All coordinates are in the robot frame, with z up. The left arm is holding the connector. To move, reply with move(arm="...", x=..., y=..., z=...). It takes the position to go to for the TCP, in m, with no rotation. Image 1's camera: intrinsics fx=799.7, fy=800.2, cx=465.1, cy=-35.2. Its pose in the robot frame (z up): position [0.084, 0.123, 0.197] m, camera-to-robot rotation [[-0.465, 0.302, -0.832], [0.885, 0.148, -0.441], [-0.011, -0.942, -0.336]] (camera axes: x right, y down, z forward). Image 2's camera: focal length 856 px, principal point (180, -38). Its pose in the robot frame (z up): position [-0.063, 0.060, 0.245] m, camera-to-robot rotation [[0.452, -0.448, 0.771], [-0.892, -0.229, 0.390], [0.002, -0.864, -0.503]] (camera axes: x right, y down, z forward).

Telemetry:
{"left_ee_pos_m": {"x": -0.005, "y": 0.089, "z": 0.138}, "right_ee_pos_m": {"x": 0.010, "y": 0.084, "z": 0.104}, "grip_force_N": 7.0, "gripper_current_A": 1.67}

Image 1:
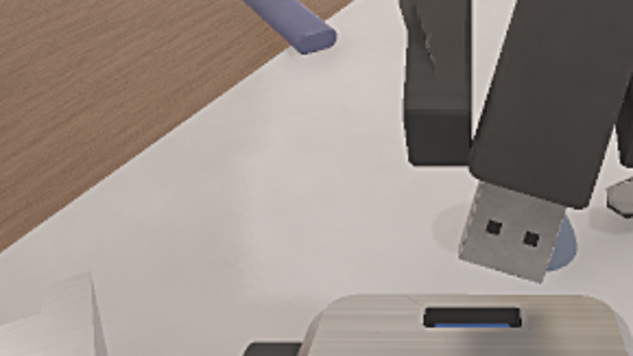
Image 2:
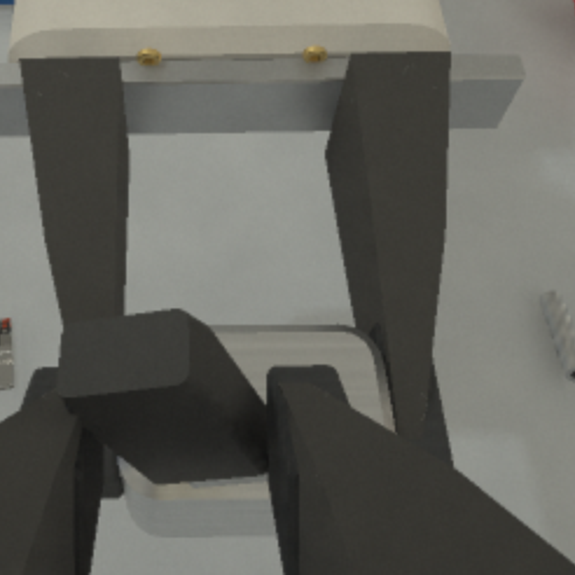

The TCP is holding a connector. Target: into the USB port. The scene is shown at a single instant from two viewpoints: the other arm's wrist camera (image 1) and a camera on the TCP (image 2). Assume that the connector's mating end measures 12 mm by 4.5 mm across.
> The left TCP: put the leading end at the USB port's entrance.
move(arm="left", x=0.003, y=0.089, z=0.135)
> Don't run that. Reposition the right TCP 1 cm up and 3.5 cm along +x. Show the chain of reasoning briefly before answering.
Now at {"x": 0.010, "y": 0.084, "z": 0.104}
Move by {"x": 0.035, "y": 0.000, "z": 0.010}
x: 0.010 + 0.035 = 0.045
y: 0.084 + 0.000 = 0.084
z: 0.104 + 0.010 = 0.114
Answer: move(arm="right", x=0.045, y=0.084, z=0.114)
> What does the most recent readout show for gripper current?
1.67 A
